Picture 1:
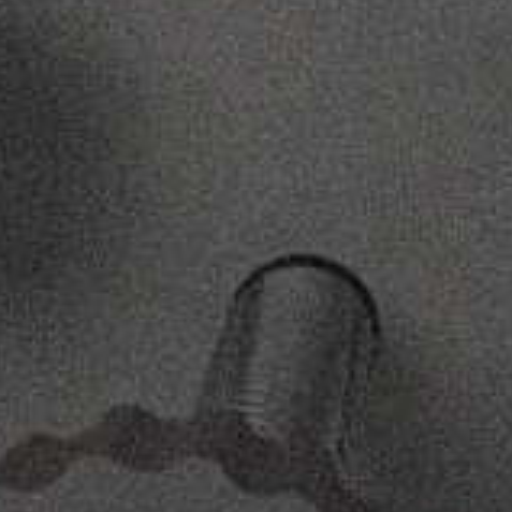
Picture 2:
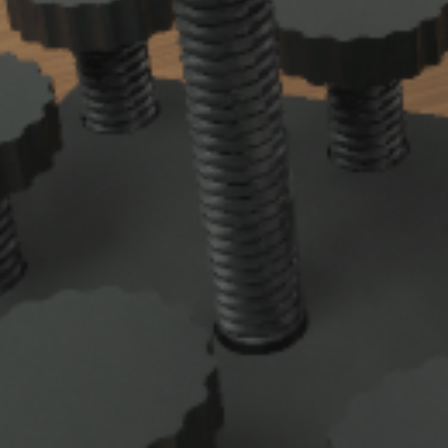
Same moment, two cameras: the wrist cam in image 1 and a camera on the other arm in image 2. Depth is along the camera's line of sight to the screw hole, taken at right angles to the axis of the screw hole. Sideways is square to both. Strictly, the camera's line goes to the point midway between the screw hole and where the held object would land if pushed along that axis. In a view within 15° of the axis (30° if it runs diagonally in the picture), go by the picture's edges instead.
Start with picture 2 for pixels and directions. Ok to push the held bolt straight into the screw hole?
Yes. It's lined up and straight, so push it straight in.
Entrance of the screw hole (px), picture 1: x=301, y=334
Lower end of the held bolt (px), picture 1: x=298, y=339
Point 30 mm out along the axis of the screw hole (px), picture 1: x=254, y=457
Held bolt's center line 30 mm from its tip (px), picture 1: x=250, y=464
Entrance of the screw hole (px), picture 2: x=261, y=323
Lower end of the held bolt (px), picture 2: x=261, y=317
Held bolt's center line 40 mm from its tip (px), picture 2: x=229, y=55
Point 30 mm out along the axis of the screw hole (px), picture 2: x=238, y=133
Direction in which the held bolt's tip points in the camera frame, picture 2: [0.04, 0.87, 0.50]
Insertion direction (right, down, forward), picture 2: [0.04, 0.87, 0.50]
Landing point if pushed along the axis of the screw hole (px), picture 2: x=262, y=324
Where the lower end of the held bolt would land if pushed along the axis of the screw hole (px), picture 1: x=299, y=335
